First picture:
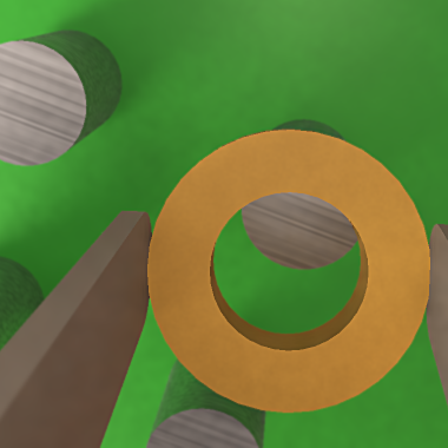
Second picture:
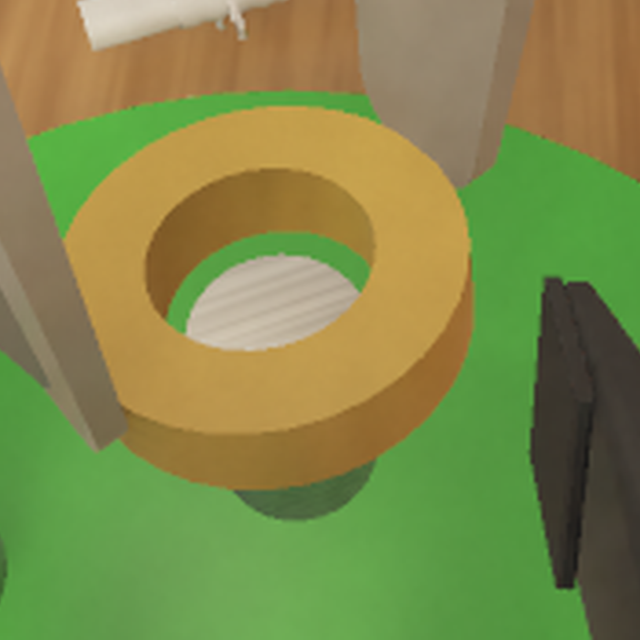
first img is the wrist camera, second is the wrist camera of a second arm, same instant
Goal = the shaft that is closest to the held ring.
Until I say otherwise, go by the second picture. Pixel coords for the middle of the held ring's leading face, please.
(274, 316)

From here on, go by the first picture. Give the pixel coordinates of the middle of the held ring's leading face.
(287, 260)

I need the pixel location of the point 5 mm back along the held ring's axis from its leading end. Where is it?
(288, 266)

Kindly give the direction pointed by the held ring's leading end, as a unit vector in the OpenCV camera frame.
[0.00, -0.02, 1.00]

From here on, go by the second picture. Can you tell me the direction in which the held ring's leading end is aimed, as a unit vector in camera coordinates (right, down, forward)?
[0.12, 0.65, 0.75]

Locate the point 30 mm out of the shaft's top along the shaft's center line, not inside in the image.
(250, 180)

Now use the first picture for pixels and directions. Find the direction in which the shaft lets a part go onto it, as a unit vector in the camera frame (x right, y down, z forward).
[0.04, -0.18, 0.98]

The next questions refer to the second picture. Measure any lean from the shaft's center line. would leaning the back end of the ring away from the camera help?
no

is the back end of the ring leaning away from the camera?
yes

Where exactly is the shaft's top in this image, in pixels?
(278, 335)

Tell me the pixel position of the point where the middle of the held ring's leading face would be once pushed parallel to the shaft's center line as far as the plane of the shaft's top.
(285, 375)

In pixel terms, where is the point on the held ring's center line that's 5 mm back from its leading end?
(267, 284)

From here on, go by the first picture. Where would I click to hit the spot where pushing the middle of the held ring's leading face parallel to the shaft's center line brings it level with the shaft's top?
(288, 235)

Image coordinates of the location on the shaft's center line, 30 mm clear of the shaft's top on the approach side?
(304, 268)

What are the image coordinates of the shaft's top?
(303, 209)

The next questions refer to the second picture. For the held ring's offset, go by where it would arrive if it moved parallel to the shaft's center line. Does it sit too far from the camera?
No.

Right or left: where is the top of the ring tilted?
left

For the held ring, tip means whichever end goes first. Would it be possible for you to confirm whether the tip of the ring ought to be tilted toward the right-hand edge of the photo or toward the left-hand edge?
It ought to be tilted toward the left-hand edge.

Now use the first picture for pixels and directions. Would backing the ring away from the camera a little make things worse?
Yes

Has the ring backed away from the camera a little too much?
Yes

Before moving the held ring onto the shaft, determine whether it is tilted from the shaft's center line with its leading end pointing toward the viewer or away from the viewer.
Away

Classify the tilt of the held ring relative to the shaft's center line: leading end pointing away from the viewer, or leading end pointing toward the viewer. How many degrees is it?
Away, 9°
